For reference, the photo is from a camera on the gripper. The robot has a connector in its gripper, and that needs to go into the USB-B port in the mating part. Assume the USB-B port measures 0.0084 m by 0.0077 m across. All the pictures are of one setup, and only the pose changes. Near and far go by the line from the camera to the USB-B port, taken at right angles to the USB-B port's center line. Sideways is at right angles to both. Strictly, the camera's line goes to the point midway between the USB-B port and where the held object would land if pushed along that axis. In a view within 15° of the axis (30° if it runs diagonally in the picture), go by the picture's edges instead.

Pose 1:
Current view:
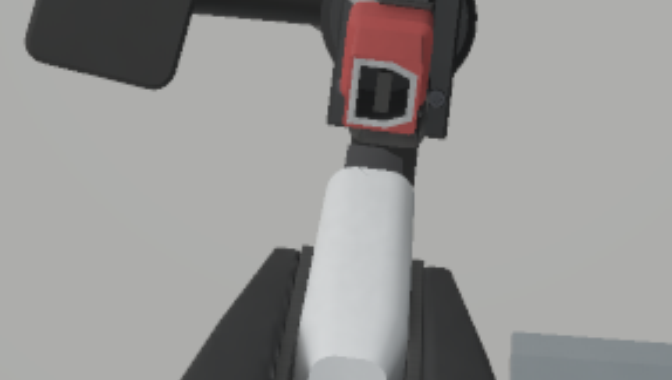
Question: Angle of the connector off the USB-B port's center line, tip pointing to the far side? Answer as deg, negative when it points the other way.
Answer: 0

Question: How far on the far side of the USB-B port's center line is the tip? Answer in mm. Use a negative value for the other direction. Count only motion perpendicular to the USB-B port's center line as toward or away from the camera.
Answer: 0
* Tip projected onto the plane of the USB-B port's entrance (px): [382, 94]
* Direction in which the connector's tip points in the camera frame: [0.04, -0.22, 0.97]

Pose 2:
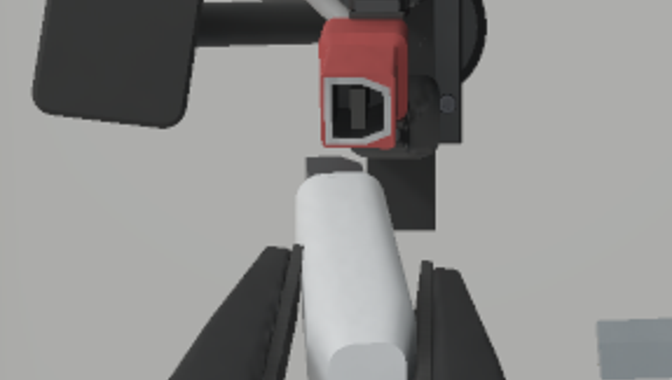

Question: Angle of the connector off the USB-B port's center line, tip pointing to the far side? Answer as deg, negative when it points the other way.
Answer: +4

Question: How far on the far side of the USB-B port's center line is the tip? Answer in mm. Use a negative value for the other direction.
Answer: 0
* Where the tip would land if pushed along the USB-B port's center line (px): [347, 112]
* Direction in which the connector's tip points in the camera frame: [-0.10, -0.17, 0.98]

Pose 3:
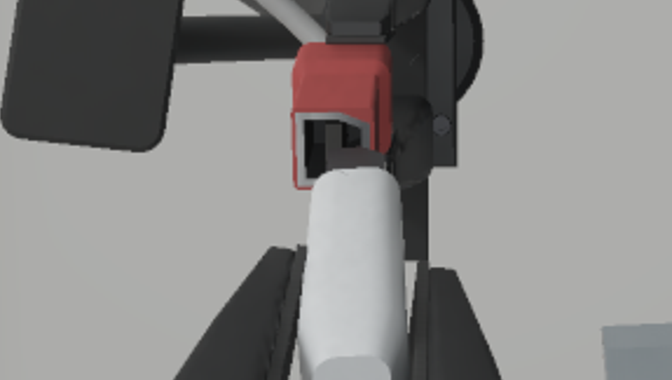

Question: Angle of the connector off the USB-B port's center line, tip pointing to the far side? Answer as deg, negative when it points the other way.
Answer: +1

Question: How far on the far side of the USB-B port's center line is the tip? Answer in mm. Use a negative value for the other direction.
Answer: +1
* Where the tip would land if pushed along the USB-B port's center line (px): [360, 162]
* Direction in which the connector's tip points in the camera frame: [-0.01, -0.22, 0.98]

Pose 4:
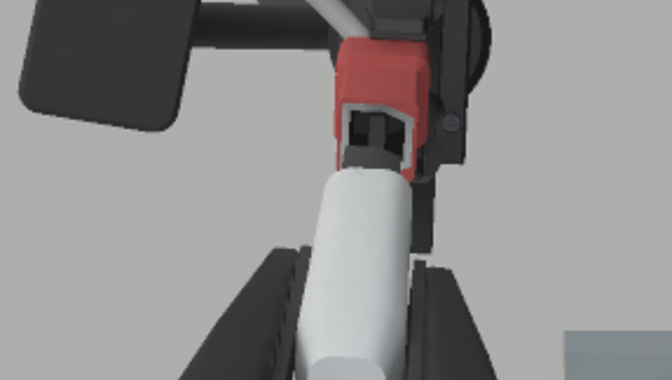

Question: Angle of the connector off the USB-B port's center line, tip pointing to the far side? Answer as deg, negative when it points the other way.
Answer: 0

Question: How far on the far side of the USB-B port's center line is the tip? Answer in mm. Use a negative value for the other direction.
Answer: 0
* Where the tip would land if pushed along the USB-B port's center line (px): [376, 139]
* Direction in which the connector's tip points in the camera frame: [0.04, -0.22, 0.97]

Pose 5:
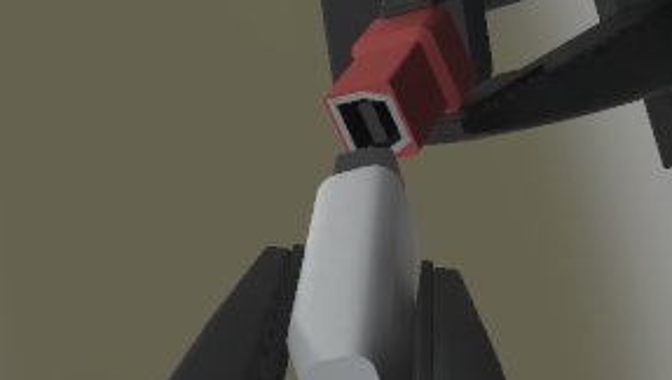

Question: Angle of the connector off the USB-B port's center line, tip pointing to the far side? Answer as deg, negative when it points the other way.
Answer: +17

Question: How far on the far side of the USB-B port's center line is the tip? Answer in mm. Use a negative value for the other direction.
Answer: -4
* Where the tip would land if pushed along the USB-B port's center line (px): [407, 124]
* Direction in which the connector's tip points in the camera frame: [0.04, -0.22, 0.97]

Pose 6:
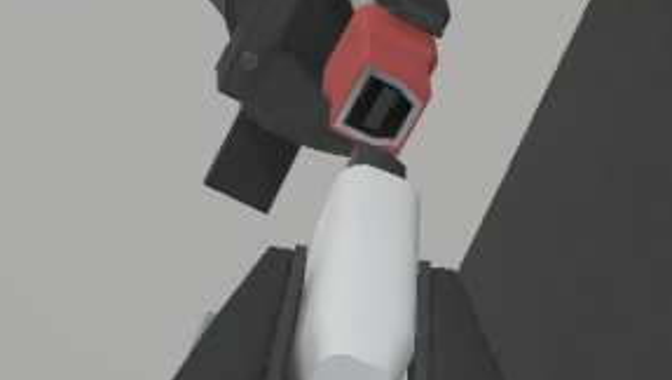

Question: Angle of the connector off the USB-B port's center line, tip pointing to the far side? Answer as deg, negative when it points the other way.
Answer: 0

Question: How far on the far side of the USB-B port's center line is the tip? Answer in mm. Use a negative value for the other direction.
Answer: +2
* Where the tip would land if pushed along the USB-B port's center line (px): [373, 122]
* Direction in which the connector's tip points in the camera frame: [0.04, -0.22, 0.97]

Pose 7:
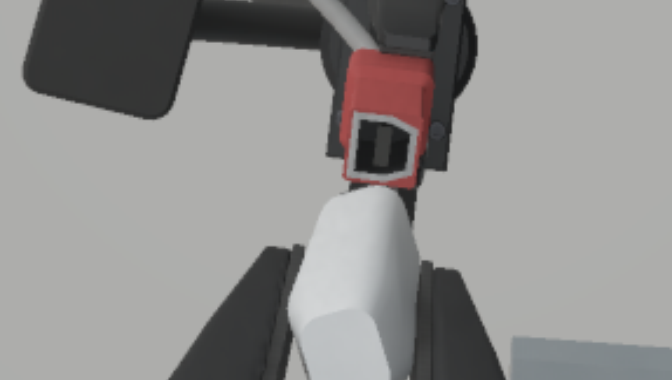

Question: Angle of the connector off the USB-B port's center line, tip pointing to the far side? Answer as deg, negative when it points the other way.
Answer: +11

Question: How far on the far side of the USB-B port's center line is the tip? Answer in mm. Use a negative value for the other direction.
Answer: -2
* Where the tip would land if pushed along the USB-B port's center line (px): [384, 138]
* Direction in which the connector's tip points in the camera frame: [0.05, -0.04, 1.00]

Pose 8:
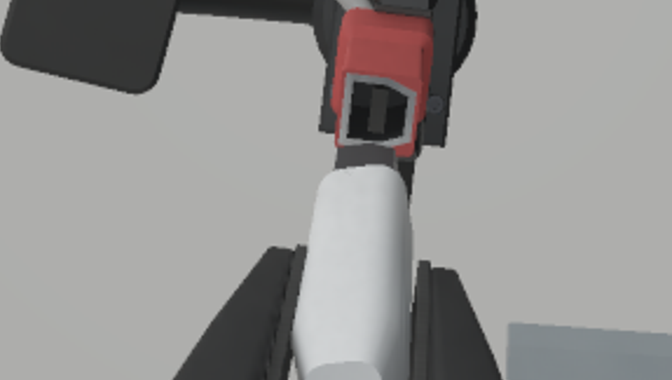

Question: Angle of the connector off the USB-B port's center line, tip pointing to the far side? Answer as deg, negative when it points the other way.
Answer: -1

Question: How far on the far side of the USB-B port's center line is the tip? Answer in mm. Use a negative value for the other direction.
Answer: +4
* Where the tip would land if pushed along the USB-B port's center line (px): [374, 138]
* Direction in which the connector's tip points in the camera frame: [0.03, -0.24, 0.97]
